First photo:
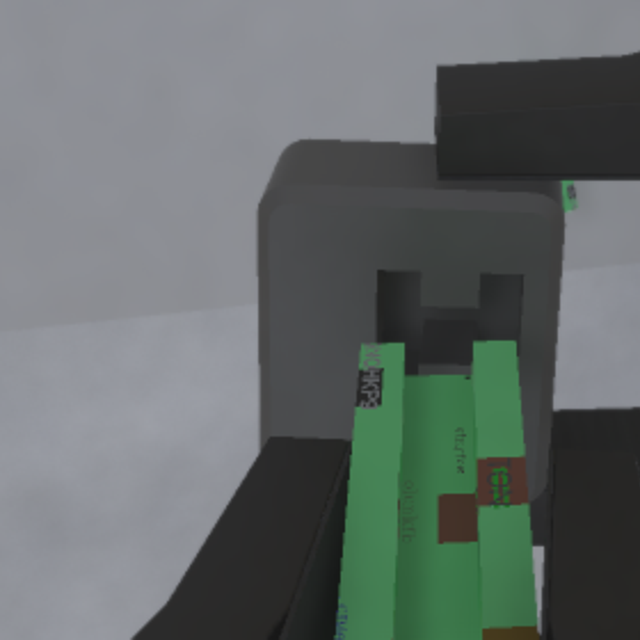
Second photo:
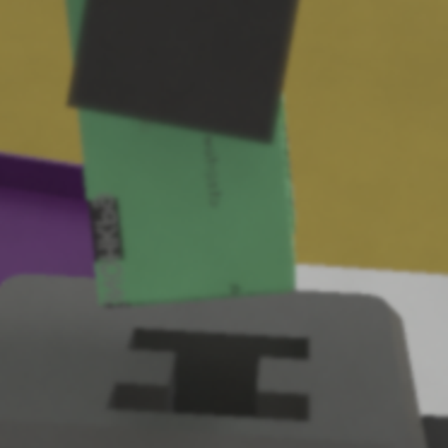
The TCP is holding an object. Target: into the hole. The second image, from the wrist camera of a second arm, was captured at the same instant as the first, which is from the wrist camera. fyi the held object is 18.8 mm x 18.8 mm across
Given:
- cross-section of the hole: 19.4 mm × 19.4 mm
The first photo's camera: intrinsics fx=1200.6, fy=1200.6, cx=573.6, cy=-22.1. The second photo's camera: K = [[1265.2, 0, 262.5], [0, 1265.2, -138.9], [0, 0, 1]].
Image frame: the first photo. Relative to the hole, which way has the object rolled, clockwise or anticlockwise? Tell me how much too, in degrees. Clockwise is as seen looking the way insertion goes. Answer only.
1° anticlockwise
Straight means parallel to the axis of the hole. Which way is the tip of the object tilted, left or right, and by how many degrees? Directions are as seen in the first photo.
Left, 4 degrees
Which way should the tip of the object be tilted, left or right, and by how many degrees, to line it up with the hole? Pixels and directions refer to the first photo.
Right, 4 degrees
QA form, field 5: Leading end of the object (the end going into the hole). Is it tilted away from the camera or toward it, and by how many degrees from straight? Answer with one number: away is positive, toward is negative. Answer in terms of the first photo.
-8°
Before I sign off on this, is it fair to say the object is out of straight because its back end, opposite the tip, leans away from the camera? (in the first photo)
Yes
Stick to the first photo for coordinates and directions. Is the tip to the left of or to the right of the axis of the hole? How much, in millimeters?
0.6 mm left
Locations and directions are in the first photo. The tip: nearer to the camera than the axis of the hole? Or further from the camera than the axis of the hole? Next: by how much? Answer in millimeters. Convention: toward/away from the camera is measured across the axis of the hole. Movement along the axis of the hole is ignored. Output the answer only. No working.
1.6 mm further
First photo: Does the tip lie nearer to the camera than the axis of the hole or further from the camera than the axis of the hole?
further
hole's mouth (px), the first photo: (448, 336)
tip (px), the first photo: (438, 396)
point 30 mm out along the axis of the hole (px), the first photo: (433, 491)
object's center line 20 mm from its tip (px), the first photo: (437, 528)
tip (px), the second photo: (204, 263)
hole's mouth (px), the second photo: (215, 371)
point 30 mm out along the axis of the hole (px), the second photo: (227, 80)
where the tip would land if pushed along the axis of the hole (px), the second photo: (200, 367)
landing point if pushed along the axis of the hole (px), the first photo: (443, 346)
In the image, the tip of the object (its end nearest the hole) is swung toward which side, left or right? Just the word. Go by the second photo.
right
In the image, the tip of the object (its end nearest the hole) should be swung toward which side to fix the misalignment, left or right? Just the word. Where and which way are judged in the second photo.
left
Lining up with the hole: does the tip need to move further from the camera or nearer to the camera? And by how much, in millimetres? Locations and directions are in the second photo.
0.7 mm nearer
